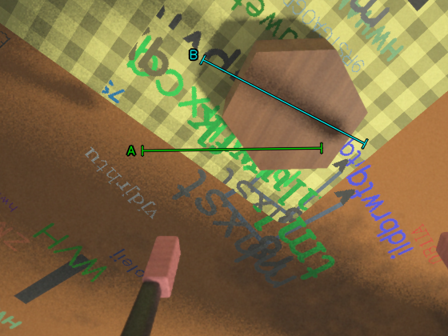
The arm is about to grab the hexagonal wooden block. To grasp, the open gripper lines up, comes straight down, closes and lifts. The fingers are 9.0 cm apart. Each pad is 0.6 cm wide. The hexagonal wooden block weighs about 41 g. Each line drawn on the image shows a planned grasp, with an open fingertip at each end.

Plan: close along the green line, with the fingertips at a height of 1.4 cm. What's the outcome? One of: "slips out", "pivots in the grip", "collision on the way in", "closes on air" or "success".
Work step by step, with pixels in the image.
Open fingertips: (142, 150) and (321, 148)
Way in: a finger hits the hexagonal wooden block at (327, 151).
Answer: collision on the way in
